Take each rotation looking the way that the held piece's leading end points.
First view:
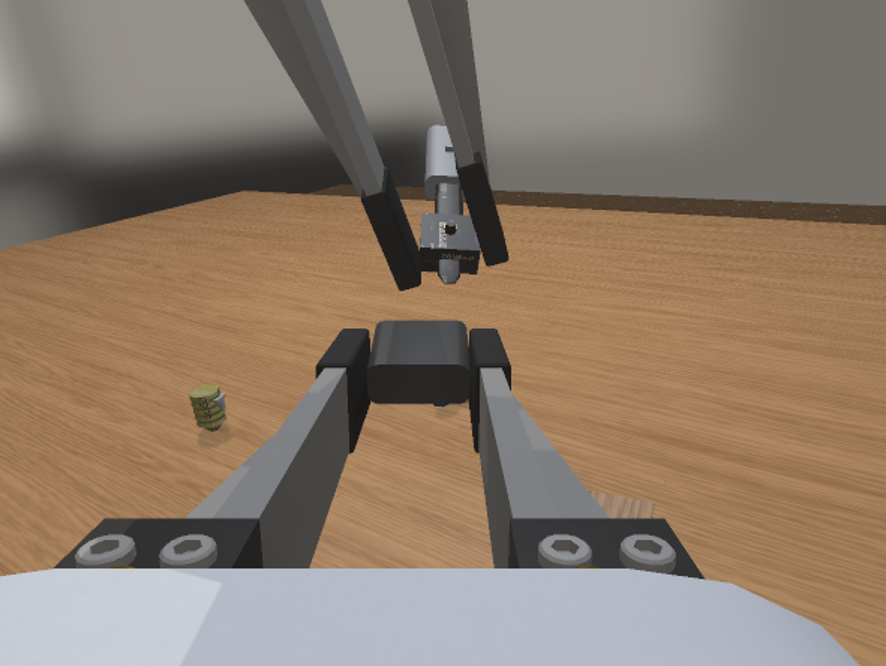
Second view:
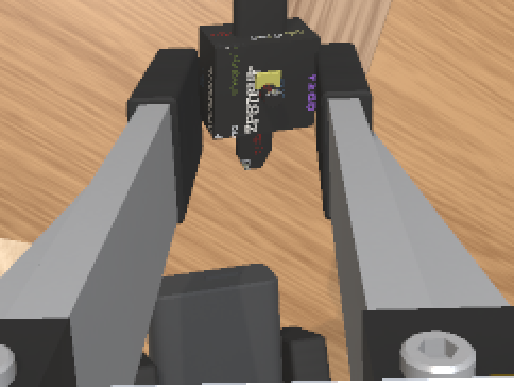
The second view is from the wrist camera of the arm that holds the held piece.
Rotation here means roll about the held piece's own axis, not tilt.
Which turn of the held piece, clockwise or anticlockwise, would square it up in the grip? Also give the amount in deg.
Clockwise, 21°
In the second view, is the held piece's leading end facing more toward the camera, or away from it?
Away
